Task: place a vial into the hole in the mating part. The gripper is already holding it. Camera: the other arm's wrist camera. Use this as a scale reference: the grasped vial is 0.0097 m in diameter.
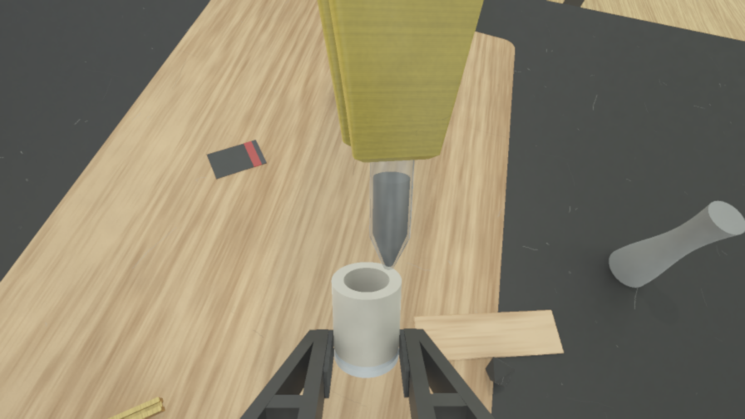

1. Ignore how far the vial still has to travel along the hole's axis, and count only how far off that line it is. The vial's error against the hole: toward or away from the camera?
Away
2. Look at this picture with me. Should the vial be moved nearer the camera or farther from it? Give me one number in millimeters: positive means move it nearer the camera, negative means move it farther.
+1 mm
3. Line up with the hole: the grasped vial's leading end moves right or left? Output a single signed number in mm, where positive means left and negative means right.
5
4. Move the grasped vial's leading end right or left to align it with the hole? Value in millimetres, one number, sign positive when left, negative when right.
5
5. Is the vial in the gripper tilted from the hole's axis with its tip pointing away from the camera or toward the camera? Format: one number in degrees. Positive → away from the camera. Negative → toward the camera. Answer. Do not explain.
2
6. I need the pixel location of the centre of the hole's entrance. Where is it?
(366, 279)
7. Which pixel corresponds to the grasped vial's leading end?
(388, 267)
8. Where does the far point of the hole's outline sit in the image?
(367, 267)
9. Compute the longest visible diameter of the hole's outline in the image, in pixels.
46 px
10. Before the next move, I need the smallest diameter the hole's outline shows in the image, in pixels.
25 px
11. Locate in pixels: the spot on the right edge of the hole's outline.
(389, 279)
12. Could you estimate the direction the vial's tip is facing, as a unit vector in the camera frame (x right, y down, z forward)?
[-0.01, 0.92, 0.39]
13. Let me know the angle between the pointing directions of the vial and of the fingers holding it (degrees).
0 deg
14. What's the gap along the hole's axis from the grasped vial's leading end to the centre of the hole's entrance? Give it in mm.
3 mm
